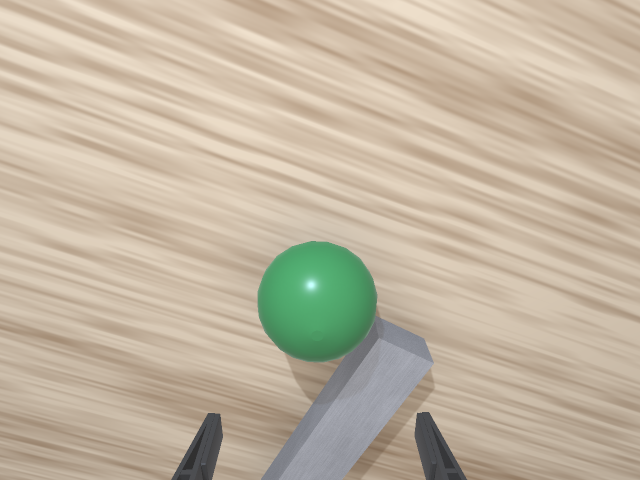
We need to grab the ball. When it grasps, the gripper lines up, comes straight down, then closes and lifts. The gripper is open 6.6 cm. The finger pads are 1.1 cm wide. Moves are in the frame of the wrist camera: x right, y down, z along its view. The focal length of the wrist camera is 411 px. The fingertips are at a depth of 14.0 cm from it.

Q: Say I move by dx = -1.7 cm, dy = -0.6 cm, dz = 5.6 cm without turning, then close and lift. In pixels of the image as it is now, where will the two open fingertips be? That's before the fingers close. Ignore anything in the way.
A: (213, 359) and (352, 358)

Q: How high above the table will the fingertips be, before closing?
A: 3.6 cm

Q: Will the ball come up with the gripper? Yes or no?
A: No
